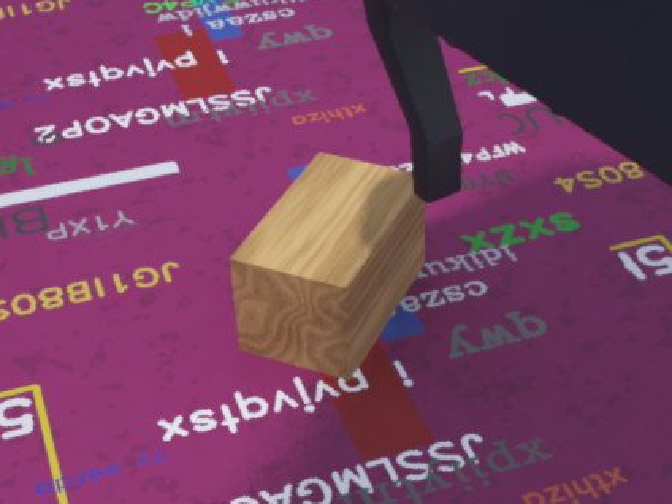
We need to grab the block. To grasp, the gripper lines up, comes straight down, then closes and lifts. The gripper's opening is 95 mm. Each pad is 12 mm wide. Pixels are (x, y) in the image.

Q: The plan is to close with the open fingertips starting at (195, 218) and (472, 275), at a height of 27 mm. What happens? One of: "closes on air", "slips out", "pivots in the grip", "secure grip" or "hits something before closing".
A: secure grip
